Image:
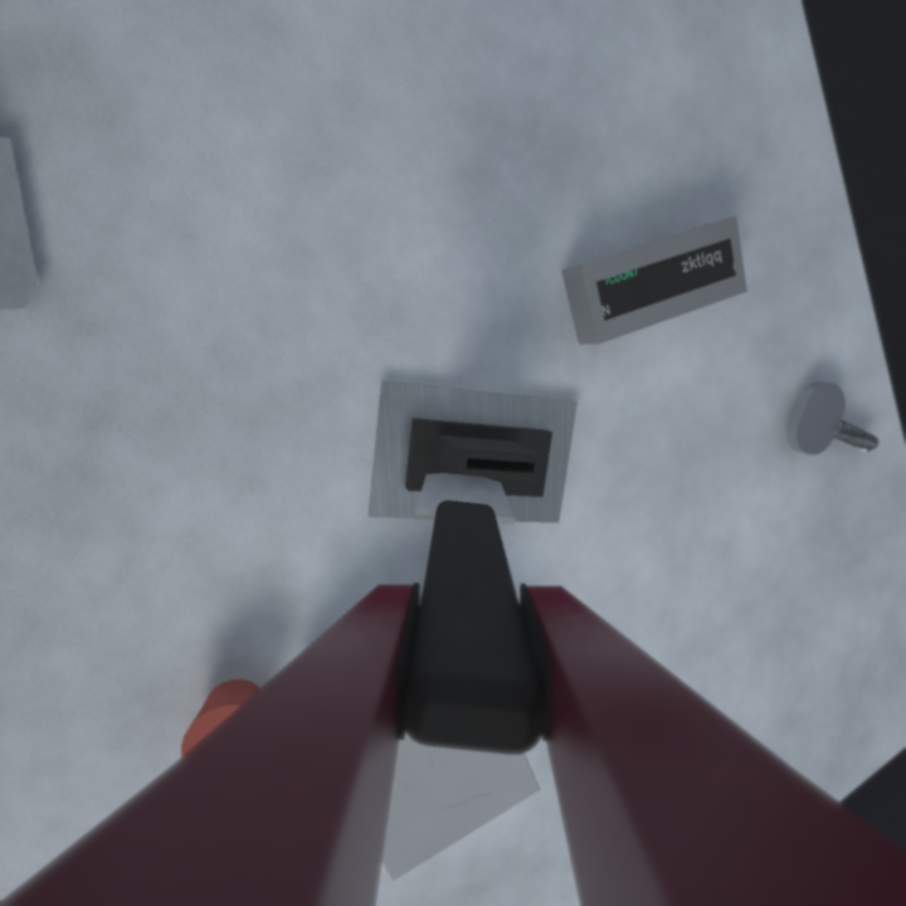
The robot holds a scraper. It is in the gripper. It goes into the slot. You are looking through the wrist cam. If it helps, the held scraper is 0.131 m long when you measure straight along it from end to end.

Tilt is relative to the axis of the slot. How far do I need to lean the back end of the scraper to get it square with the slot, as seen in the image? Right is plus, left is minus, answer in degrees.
17°
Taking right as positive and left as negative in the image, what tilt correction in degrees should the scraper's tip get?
-17°
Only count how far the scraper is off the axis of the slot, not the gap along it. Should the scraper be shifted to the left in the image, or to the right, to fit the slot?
It should be shifted to the right.
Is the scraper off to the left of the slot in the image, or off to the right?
It's off to the left.
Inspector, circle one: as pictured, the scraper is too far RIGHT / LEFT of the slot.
Left
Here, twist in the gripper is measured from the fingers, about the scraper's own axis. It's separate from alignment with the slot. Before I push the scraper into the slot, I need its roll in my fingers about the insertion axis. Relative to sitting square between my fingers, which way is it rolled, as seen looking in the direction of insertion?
Clockwise
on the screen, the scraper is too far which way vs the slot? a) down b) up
a
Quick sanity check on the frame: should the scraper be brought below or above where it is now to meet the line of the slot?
Above
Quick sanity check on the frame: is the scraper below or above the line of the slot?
Below
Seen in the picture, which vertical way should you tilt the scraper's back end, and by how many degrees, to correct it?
Down, 3°
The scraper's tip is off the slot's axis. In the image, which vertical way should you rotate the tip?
Up
